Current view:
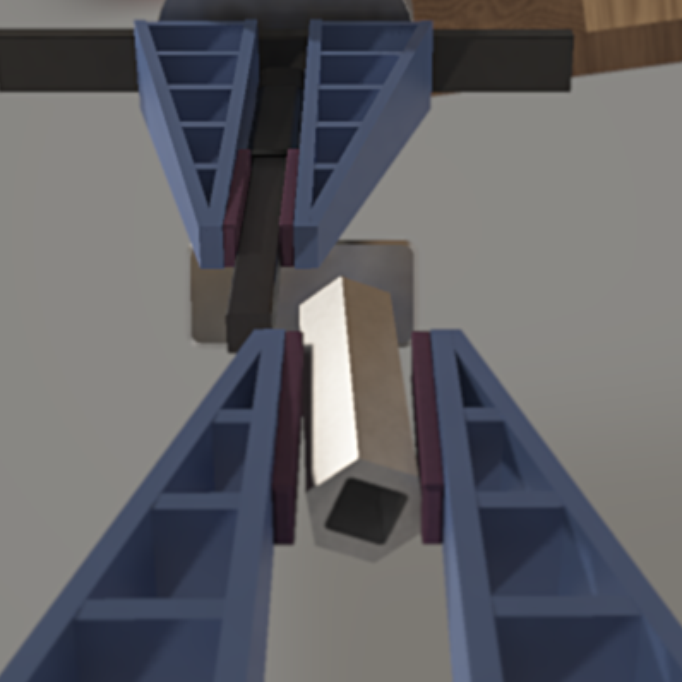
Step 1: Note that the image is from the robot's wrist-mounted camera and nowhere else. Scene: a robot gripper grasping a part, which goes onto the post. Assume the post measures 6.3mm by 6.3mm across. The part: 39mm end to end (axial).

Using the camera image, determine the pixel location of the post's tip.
(249, 334)
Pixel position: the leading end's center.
(348, 321)
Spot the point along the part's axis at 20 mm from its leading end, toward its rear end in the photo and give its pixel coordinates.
(356, 407)
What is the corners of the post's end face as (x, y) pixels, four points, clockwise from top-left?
(225, 313), (271, 313), (272, 353), (227, 354)
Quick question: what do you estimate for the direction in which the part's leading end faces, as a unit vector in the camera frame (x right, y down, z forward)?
[-0.07, -0.43, 0.90]
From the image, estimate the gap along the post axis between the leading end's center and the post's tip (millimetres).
17
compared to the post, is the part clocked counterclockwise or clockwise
clockwise
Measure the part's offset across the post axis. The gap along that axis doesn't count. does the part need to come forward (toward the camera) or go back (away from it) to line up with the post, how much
back, 12 mm
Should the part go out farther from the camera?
Yes
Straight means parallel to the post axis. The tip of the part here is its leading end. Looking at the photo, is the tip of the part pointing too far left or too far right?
It's pointing too far left.
